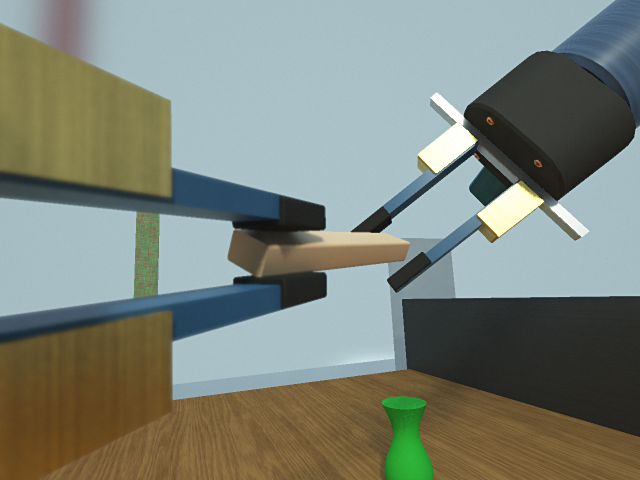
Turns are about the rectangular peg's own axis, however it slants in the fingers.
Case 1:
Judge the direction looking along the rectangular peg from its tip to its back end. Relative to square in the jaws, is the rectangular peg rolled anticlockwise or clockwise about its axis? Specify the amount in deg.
21.3° anticlockwise
